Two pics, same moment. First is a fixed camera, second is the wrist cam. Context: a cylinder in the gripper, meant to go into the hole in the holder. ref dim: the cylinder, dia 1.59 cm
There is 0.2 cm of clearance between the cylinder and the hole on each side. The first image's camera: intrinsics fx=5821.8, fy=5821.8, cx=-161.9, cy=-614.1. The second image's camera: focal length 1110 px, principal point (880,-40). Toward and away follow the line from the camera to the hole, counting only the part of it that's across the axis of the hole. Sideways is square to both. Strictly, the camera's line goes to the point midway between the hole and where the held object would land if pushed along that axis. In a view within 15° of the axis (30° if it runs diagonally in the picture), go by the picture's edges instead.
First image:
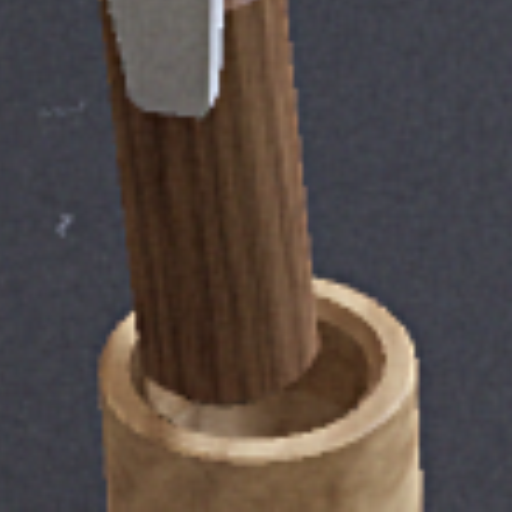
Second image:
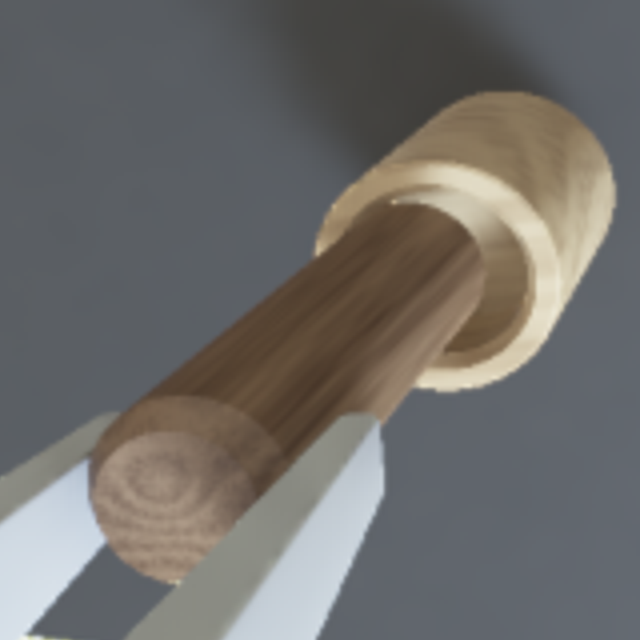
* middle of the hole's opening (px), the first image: (256,362)
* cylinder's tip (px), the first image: (230,364)
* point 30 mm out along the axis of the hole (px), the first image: (241,76)
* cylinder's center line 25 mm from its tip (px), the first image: (205,127)
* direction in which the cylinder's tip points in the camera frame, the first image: [0.11, 0.89, 0.43]
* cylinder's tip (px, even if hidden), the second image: (420,263)
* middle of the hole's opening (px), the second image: (436,278)
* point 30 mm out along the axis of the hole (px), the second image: (298,442)
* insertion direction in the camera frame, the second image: [0.00, -0.19, 0.98]
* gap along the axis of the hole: 0 mm
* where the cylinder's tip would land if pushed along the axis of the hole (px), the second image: (421,262)
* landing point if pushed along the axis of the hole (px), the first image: (230,368)

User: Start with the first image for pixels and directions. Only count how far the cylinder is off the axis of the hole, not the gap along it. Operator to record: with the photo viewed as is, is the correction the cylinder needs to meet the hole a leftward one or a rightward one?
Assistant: Rightward

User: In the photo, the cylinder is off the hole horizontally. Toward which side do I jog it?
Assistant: The right side
